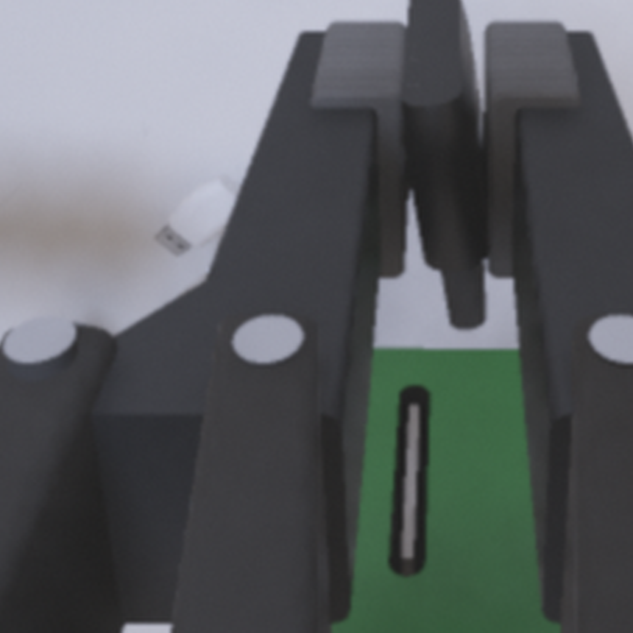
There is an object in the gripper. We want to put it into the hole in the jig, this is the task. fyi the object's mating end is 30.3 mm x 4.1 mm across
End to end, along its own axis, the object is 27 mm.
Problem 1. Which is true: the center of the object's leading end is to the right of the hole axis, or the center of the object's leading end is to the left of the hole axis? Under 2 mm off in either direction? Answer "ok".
right
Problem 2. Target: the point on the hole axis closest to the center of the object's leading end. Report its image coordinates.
(407, 243)
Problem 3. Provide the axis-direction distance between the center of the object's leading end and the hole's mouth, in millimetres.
34.7 mm
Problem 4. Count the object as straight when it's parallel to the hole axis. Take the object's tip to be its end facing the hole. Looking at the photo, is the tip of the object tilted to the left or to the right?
To the right.
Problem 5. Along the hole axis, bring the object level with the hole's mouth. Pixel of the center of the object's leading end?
(464, 470)
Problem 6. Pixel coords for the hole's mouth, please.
(411, 471)
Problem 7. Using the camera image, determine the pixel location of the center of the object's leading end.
(466, 243)
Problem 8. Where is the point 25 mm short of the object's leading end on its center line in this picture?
(435, 51)
